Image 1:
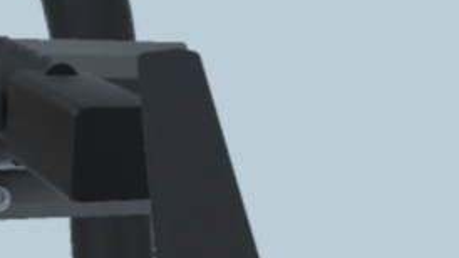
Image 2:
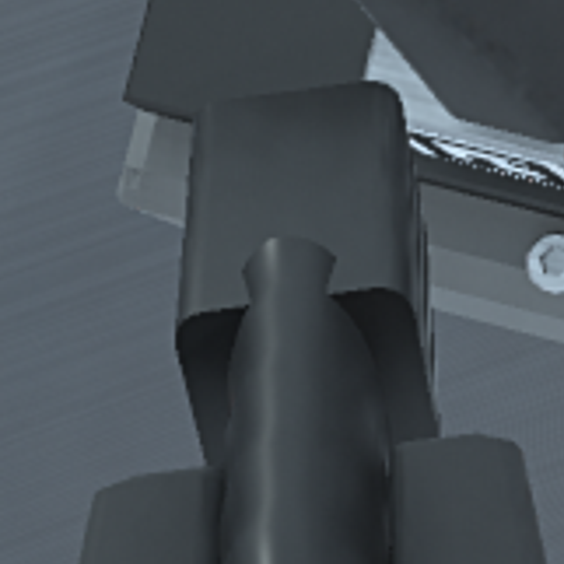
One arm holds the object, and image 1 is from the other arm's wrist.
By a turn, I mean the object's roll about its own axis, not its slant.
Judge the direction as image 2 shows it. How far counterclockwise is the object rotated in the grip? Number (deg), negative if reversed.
0
